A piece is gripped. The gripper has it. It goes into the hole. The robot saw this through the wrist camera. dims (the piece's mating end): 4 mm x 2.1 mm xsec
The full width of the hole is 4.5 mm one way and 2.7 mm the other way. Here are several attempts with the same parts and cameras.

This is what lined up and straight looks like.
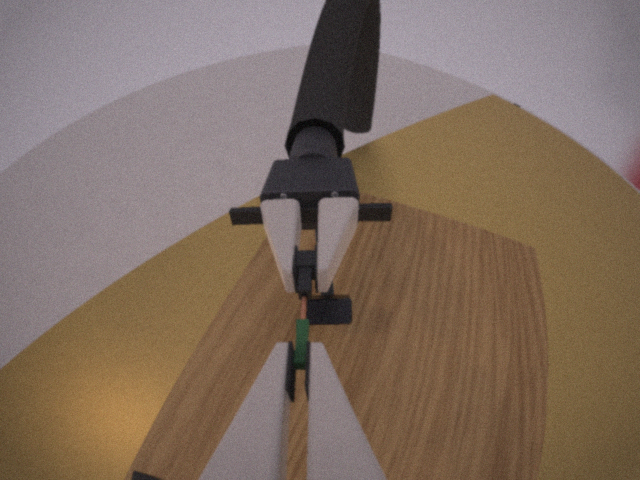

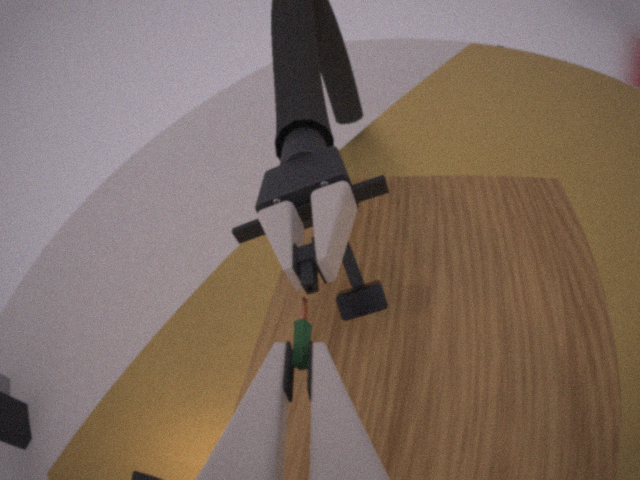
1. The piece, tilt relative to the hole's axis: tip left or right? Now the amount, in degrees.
right, 4°

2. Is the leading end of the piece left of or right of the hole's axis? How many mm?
left, 2.8 mm

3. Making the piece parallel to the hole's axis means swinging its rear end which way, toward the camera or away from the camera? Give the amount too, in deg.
toward, 1°

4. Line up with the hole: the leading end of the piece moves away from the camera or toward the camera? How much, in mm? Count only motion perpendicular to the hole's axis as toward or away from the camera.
toward, 4.3 mm

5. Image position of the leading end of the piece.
(304, 299)

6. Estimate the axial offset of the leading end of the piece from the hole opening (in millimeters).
2.5 mm

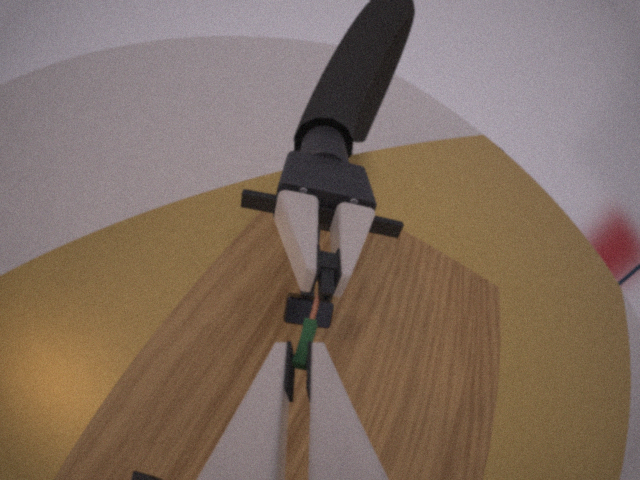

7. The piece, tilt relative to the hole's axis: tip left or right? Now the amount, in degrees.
right, 11°

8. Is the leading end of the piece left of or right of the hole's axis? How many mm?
left, 3.8 mm

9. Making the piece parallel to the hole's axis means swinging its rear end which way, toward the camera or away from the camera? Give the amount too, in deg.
toward, 4°

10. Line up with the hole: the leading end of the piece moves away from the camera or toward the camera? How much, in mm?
away, 0.7 mm

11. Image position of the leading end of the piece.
(317, 297)

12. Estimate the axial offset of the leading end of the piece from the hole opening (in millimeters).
0.4 mm

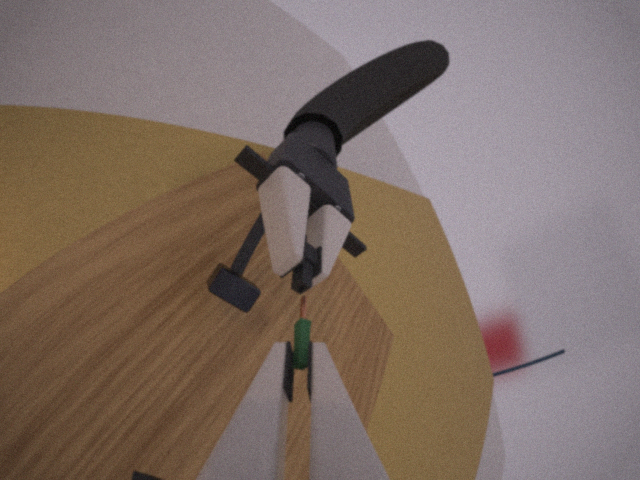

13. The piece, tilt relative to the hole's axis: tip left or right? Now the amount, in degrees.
left, 1°

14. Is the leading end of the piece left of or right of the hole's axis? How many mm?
right, 1.3 mm

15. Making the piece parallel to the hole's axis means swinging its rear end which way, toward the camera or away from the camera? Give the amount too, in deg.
toward, 2°

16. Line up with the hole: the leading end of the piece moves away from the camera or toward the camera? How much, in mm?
toward, 4.9 mm

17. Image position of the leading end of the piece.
(303, 297)

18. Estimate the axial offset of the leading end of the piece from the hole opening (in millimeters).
1.3 mm

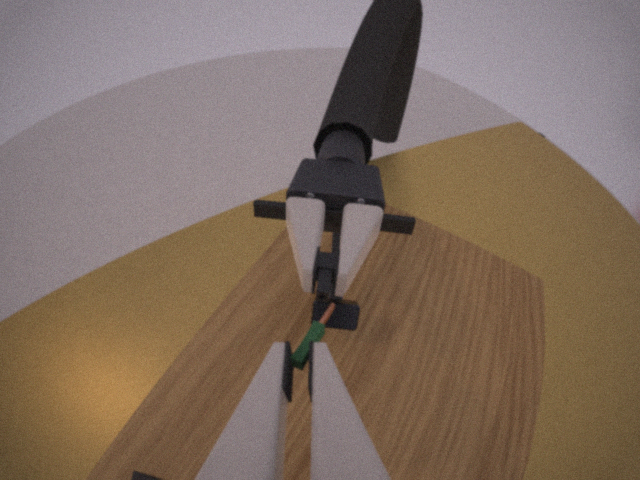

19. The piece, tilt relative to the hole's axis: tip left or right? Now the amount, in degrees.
right, 19°

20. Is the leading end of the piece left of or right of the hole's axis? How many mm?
right, 5.4 mm

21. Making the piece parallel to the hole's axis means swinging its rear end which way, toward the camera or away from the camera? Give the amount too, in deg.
away, 1°

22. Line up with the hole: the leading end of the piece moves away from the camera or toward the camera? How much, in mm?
toward, 0.1 mm

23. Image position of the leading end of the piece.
(332, 305)

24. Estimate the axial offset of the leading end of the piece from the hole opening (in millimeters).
4.2 mm

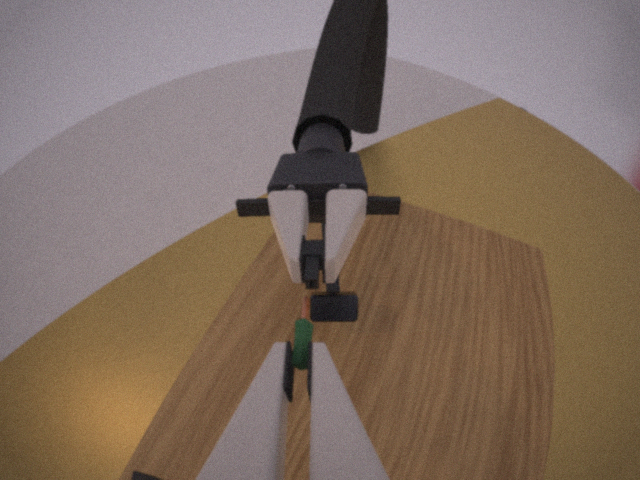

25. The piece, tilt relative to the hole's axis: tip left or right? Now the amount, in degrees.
0°

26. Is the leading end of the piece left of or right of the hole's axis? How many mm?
left, 1.8 mm

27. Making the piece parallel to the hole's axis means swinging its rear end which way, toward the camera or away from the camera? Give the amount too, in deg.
toward, 2°

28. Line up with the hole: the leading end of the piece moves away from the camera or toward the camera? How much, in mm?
toward, 5.8 mm

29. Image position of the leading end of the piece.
(306, 298)

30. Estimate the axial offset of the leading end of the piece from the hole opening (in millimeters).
3.6 mm
